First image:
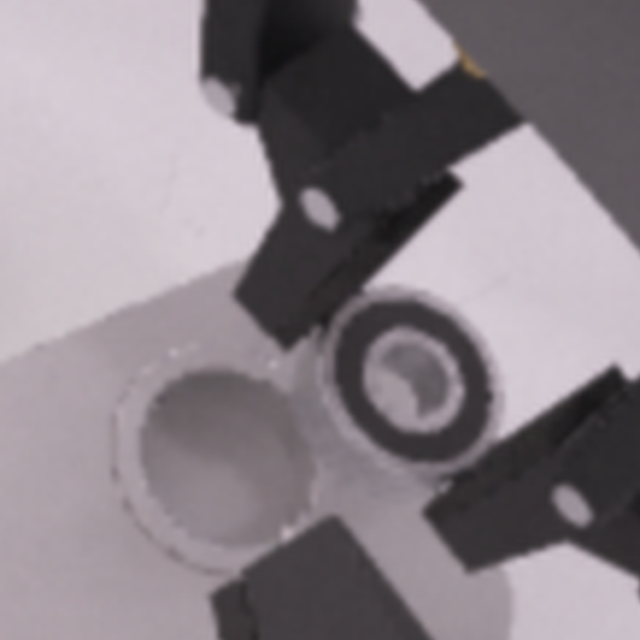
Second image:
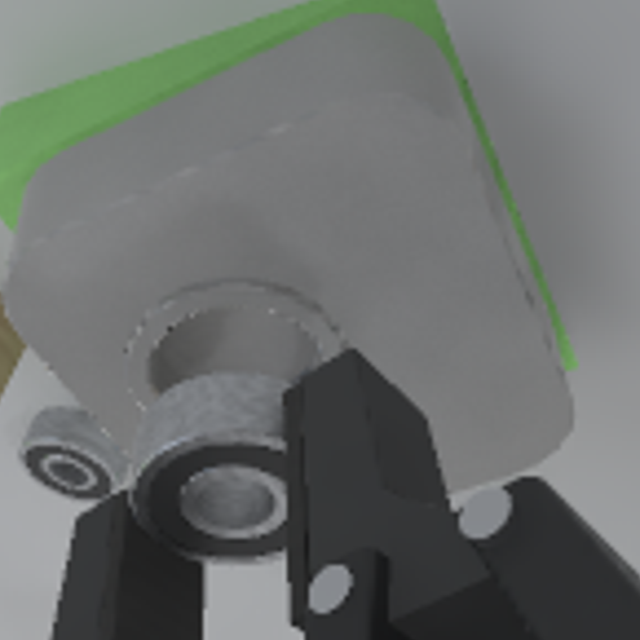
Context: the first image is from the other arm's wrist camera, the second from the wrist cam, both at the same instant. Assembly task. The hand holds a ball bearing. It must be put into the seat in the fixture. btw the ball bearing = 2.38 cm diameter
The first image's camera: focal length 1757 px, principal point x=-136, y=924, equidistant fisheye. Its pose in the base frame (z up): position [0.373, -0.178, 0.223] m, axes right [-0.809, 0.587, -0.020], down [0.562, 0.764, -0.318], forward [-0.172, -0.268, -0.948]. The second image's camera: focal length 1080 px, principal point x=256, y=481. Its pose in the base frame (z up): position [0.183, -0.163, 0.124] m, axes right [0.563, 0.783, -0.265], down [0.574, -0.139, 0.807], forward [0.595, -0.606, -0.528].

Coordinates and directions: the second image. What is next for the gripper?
Move the ball bearing 11.3 mm away from the viewer. Then push it straight in.
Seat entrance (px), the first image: x=230, y=456
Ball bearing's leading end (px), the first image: x=383, y=404
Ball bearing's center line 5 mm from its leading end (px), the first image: x=400, y=391
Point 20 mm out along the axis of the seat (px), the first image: x=284, y=405
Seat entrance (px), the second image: x=237, y=375
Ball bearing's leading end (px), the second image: x=236, y=446
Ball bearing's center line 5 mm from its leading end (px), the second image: x=236, y=477
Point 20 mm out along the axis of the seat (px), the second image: x=236, y=482
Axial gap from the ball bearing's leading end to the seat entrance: 24.1 mm
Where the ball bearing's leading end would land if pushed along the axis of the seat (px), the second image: x=238, y=313
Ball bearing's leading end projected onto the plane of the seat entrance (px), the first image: x=311, y=464
